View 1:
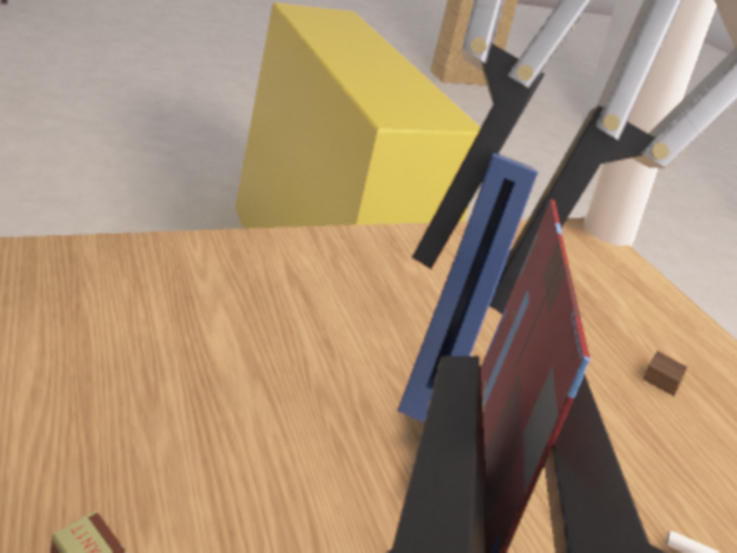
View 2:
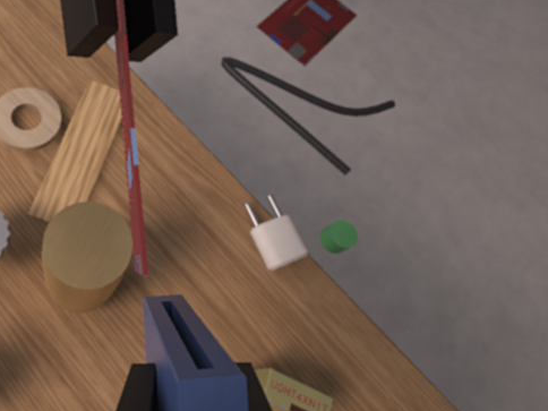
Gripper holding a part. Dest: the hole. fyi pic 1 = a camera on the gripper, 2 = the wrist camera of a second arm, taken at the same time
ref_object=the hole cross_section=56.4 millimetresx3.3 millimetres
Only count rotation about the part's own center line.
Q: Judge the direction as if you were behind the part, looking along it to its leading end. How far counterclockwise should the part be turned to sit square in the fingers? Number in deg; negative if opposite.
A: 26

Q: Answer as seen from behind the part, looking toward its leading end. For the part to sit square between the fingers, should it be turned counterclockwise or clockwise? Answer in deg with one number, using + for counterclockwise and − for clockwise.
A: 26

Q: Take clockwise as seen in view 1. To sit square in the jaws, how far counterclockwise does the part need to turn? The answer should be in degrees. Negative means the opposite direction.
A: 26
